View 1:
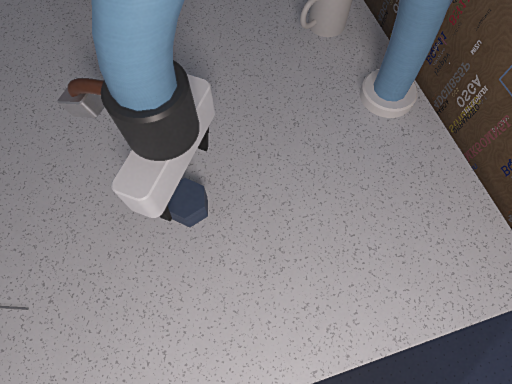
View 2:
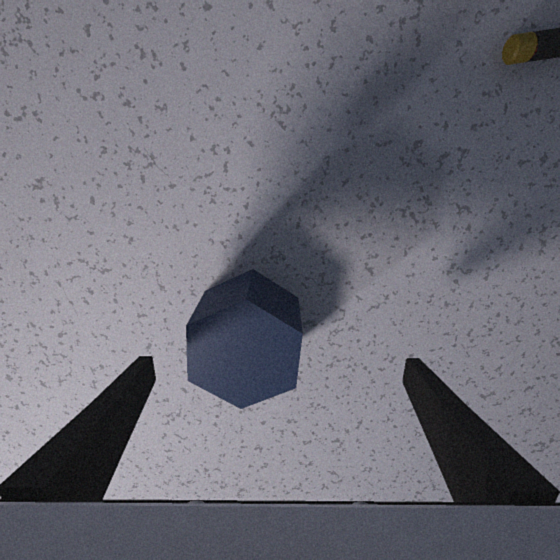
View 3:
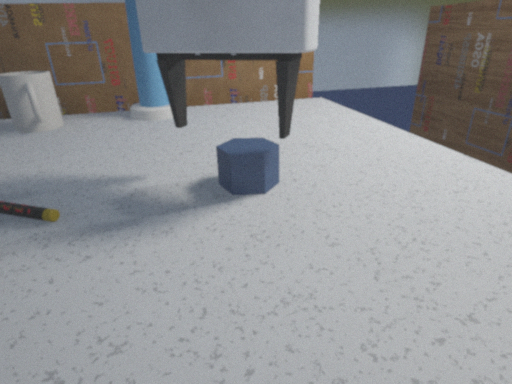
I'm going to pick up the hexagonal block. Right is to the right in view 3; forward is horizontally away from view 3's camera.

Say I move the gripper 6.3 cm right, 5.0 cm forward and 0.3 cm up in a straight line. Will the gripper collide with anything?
No
